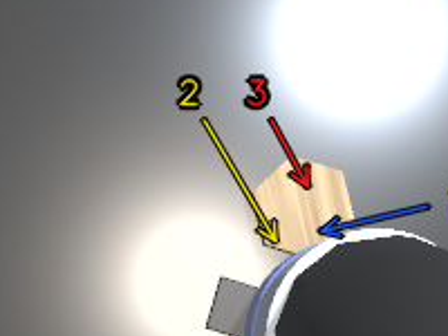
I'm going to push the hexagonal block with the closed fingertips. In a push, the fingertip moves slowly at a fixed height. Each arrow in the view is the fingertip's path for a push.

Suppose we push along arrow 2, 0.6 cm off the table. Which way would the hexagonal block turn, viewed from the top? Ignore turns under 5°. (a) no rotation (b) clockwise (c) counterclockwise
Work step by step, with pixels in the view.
The push goes from (204, 119) to (275, 240).
In the view, it goes mostly down.
The center of mass is at (302, 208).
The push's line passes left of the center of mass.
Pushing down, left of the center of mass, turns it counterclockwise.
Answer: c
